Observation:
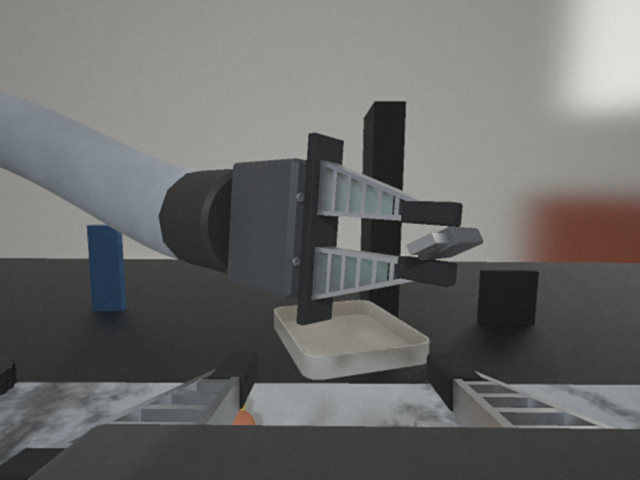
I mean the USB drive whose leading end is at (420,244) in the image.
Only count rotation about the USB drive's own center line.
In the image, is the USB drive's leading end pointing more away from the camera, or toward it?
Toward

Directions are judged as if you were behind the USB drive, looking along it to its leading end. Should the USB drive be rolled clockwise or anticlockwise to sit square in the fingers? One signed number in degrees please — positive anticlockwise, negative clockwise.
30

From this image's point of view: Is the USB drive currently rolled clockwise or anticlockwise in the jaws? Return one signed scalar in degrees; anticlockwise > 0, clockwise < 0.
30

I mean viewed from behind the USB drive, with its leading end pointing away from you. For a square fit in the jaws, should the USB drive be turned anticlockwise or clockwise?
Anticlockwise
